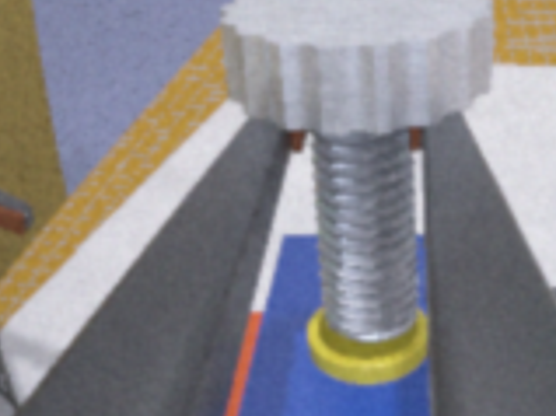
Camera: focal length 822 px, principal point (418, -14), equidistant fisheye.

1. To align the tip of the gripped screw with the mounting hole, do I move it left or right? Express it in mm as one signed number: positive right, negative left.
-1.0
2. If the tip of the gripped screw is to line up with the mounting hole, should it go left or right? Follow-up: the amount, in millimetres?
1.0 mm left
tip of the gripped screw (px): (371, 314)
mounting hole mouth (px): (367, 326)
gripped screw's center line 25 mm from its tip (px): (365, 211)
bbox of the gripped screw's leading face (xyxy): [327, 289, 415, 340]
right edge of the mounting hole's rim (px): (418, 323)
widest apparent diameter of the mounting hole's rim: 101 px
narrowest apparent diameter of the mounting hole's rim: 62 px
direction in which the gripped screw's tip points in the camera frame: [0.02, 0.97, 0.25]
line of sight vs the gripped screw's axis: 53°
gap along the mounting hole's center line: 3.5 mm
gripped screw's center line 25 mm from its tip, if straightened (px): (365, 213)
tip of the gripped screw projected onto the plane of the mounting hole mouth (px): (372, 326)
